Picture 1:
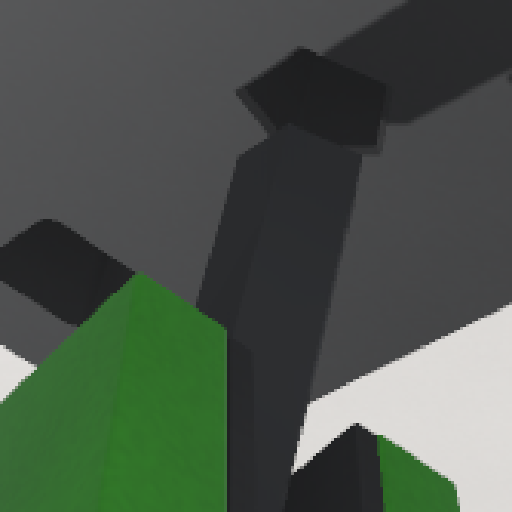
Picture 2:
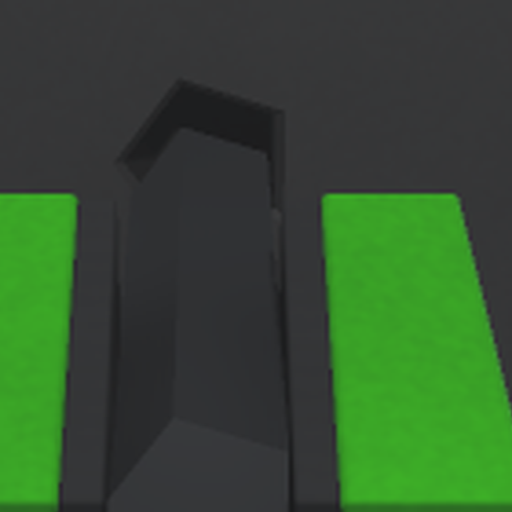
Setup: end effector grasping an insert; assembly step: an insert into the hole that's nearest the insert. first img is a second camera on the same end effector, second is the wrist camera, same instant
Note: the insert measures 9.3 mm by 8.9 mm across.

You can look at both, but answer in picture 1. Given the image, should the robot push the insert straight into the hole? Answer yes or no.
Yes. It's lined up and straight, so slide it straight in.
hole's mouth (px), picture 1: [318, 108]
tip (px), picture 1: [304, 170]
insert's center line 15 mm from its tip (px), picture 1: [262, 335]
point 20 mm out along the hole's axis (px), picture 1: [263, 322]
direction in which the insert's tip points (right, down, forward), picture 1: [0.22, -0.77, 0.60]
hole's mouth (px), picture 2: [207, 164]
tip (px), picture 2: [206, 195]
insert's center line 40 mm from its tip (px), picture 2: [205, 481]
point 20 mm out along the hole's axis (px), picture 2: [208, 277]
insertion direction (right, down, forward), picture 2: [0.00, -0.30, 0.95]
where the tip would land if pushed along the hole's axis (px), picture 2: [205, 164]
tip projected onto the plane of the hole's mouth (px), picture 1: [319, 109]
